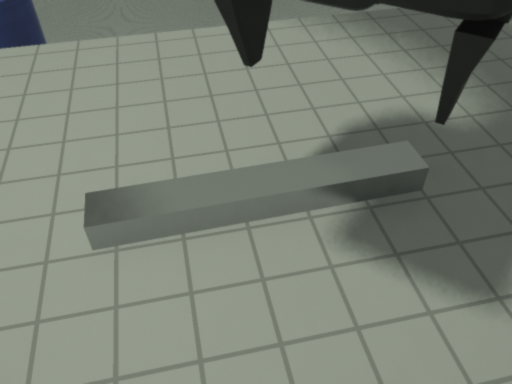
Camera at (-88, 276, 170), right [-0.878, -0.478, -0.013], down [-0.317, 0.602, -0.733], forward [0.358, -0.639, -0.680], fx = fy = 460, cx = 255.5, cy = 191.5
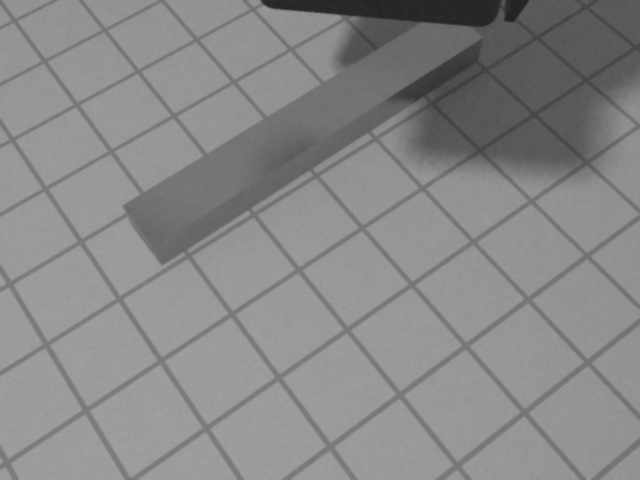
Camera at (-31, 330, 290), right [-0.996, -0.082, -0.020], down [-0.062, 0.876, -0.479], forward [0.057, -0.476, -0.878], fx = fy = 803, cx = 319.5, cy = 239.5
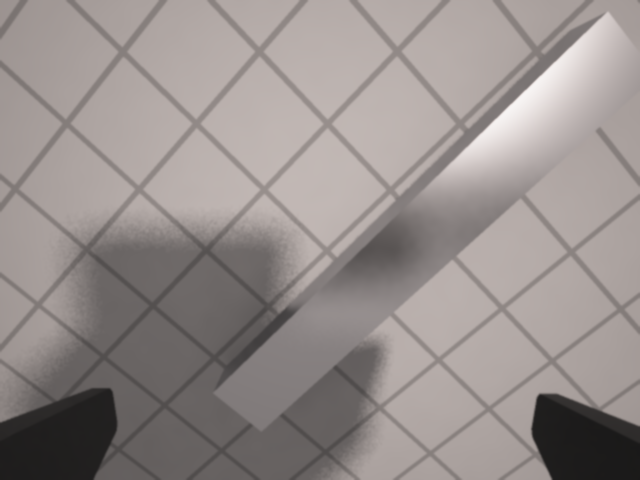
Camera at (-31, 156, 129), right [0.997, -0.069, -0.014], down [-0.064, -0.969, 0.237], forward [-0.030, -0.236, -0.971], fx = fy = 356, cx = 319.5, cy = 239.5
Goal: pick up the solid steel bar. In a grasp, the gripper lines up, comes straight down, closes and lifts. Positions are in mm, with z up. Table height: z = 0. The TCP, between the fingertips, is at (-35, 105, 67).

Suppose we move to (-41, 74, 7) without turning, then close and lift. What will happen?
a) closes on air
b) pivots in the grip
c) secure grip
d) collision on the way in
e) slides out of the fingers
b

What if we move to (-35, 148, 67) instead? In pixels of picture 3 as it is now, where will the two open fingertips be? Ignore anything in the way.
(65, 199) and (551, 202)
